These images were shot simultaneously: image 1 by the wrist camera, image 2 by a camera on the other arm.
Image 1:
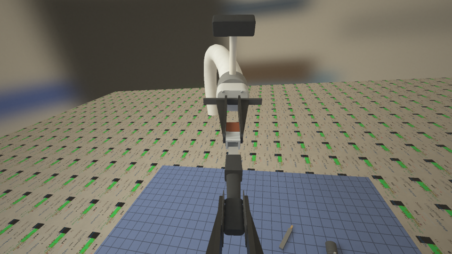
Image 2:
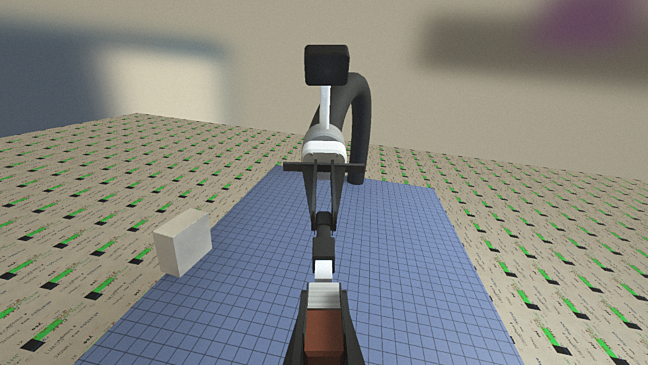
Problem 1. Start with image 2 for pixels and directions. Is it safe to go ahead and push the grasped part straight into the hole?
Yes. It's lined up and straight, so slide it straight in.
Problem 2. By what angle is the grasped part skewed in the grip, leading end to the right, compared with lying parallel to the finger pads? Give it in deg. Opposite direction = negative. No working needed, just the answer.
0
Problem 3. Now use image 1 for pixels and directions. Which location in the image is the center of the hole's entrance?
(232, 145)
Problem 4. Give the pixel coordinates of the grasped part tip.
(233, 149)
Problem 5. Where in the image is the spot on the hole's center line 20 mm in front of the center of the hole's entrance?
(233, 155)
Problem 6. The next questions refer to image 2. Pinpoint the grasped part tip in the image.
(323, 283)
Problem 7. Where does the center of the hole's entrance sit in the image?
(324, 291)
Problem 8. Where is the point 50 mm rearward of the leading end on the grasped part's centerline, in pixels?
(323, 241)
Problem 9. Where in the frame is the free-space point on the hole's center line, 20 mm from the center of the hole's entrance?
(324, 270)
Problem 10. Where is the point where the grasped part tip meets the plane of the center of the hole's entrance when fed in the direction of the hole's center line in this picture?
(323, 291)
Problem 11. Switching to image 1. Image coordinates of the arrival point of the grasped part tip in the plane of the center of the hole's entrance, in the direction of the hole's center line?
(233, 145)
